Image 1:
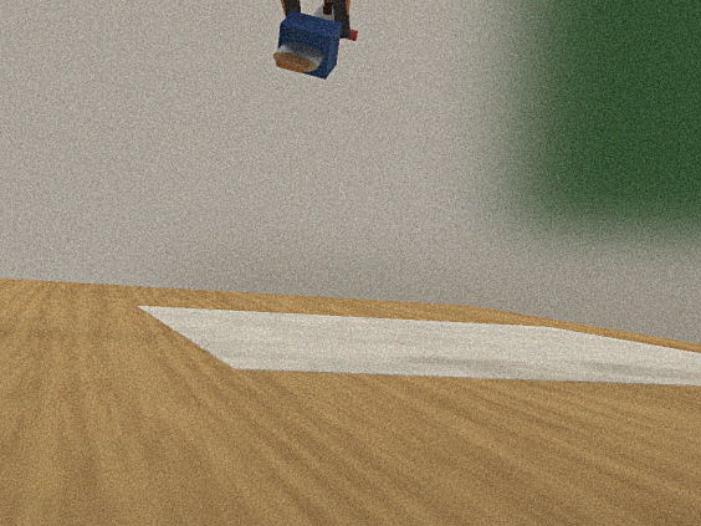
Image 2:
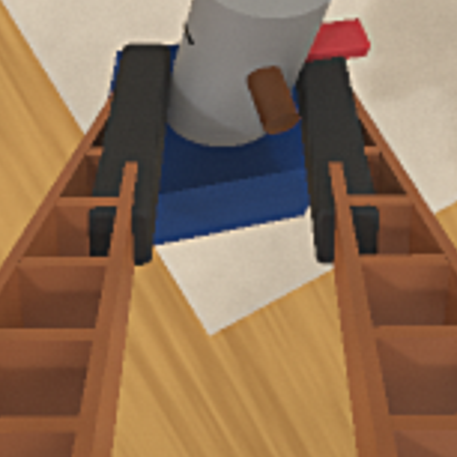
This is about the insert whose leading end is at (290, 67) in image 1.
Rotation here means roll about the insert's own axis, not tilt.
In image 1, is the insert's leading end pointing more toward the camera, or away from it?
Toward
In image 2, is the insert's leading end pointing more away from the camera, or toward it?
Away
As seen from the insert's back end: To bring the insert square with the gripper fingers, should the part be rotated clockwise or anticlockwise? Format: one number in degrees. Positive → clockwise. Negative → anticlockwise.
17
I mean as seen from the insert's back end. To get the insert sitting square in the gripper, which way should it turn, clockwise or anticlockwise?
Clockwise
